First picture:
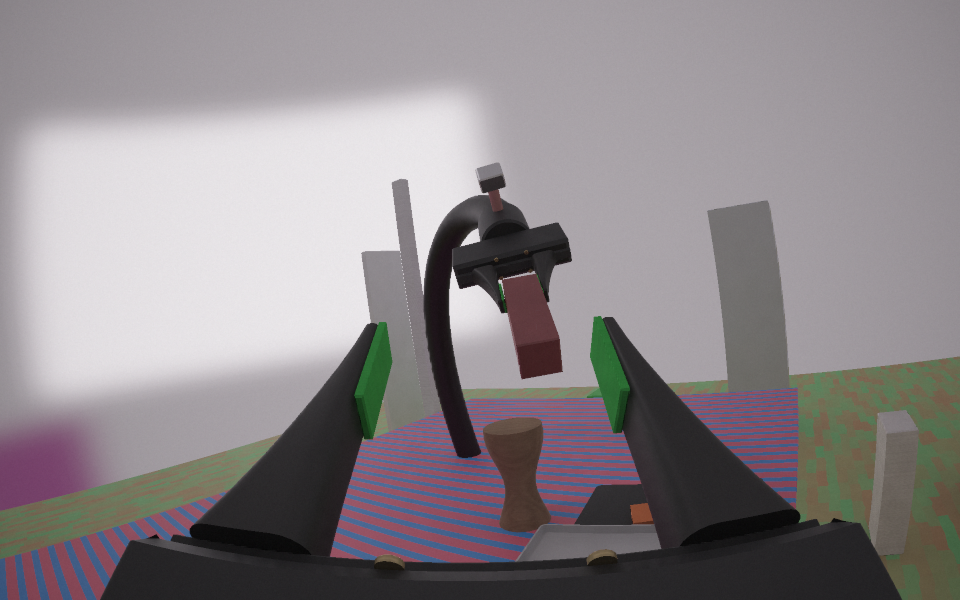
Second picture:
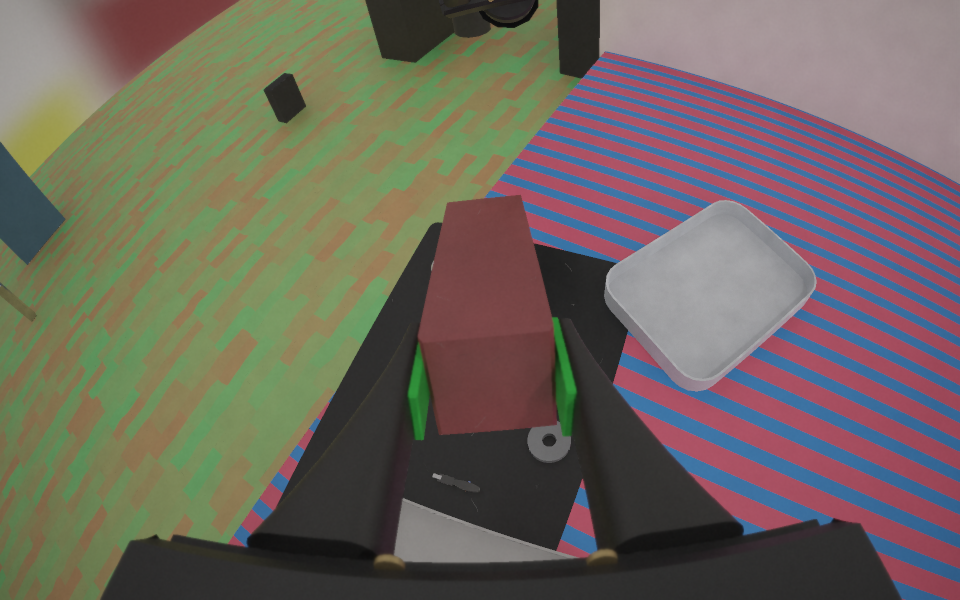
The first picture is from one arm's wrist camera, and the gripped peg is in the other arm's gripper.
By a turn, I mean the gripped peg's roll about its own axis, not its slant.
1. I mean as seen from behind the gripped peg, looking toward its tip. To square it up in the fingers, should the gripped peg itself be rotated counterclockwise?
no

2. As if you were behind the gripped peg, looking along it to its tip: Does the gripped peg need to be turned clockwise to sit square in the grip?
yes

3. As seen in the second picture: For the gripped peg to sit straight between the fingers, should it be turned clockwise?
yes

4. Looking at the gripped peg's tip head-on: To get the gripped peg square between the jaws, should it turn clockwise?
no

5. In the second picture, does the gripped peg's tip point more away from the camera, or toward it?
away
